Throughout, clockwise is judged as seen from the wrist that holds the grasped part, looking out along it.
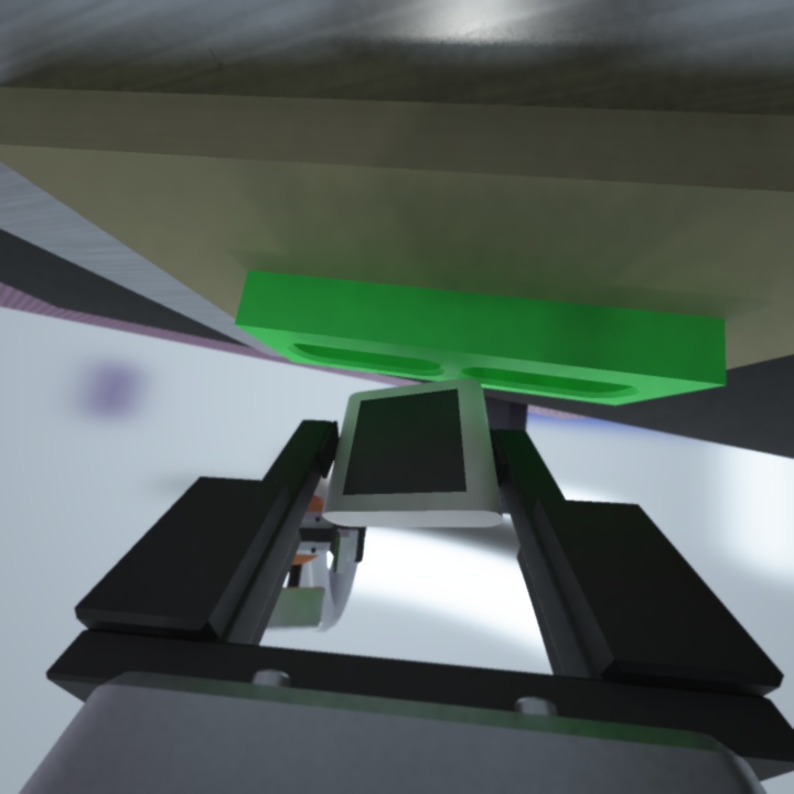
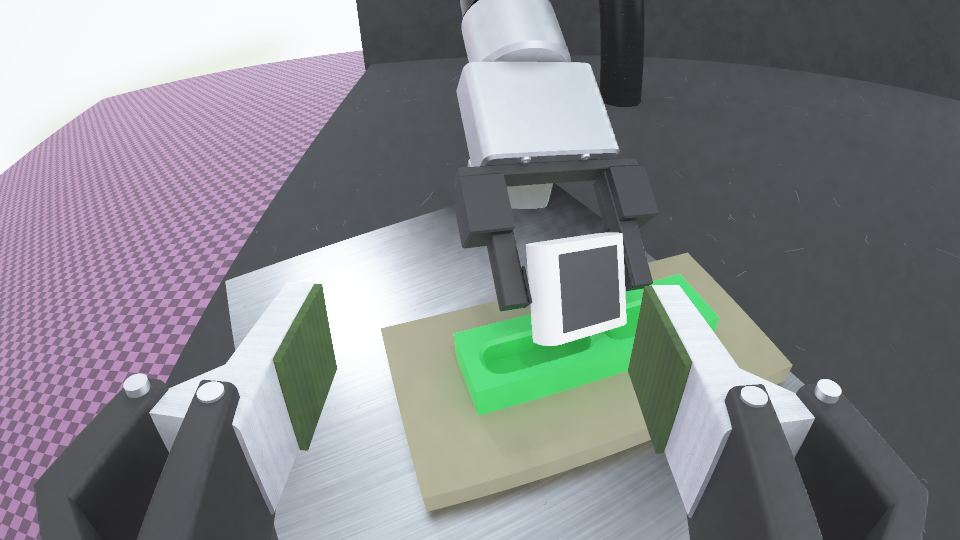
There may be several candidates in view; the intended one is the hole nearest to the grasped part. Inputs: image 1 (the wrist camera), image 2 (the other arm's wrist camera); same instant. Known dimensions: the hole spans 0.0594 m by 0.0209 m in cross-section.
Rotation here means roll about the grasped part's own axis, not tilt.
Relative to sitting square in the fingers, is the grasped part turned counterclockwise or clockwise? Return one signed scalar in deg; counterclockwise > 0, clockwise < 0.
+15
